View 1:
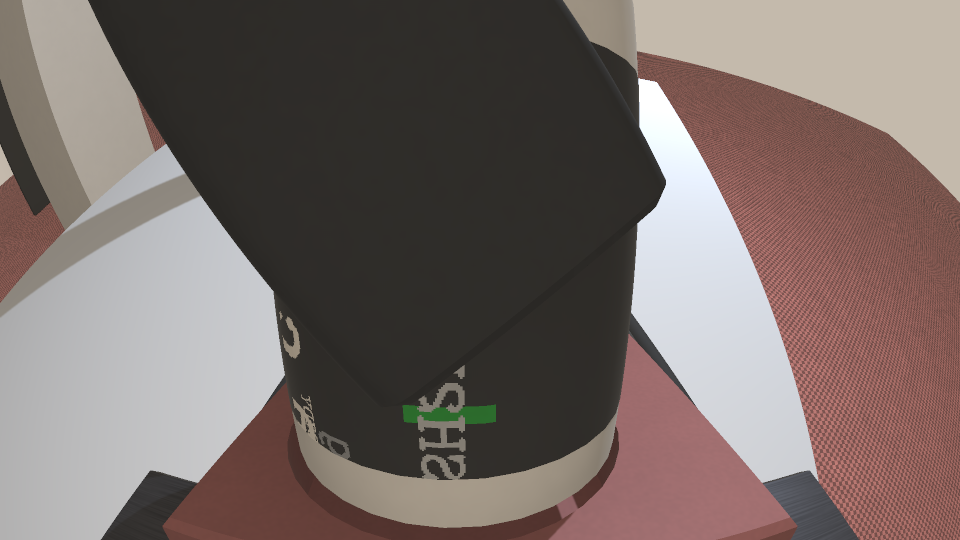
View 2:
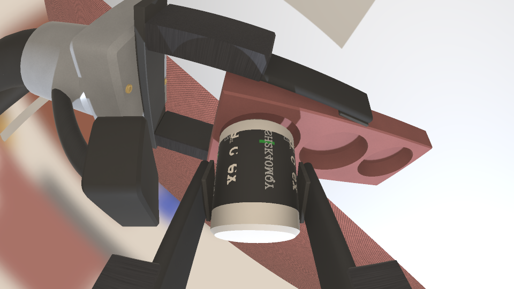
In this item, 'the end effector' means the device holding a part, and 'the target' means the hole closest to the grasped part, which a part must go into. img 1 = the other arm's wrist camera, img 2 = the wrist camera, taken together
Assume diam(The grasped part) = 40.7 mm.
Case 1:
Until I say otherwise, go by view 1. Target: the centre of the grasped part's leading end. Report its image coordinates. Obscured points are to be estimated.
x=455, y=427
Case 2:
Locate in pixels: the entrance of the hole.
x=452, y=422
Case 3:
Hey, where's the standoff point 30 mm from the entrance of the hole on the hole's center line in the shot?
x=447, y=197
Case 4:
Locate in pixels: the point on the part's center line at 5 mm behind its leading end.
x=455, y=395
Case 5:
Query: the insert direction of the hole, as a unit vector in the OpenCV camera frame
[0.00, 0.98, 0.21]
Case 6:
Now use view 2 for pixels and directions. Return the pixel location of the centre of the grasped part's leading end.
x=256, y=139
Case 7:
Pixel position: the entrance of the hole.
x=260, y=139
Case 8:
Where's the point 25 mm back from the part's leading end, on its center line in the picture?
x=255, y=181
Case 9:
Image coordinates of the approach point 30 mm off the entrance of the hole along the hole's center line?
x=259, y=190
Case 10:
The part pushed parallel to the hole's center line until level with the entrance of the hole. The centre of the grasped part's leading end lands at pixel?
x=256, y=139
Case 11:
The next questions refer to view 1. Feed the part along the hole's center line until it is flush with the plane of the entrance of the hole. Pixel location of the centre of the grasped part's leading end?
x=455, y=429
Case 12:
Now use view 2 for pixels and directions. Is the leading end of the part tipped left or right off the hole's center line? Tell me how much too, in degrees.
0 degrees
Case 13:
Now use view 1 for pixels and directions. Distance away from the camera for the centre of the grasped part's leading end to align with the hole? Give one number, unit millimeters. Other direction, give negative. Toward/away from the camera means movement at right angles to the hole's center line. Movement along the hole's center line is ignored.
2
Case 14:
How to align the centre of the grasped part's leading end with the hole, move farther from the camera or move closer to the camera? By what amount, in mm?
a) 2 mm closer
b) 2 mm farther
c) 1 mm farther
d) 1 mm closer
b
